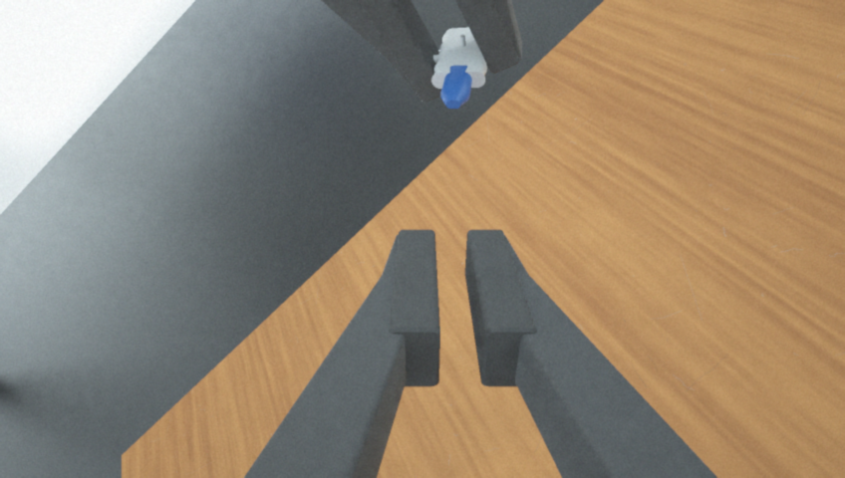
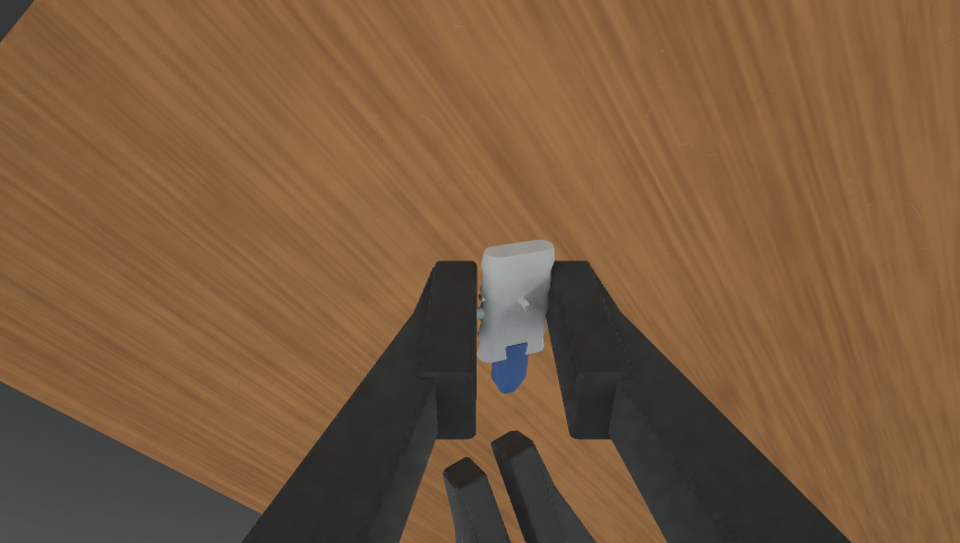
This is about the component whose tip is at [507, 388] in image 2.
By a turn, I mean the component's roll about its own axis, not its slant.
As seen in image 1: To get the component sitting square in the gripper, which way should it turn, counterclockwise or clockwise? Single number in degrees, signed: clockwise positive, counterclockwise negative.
-22
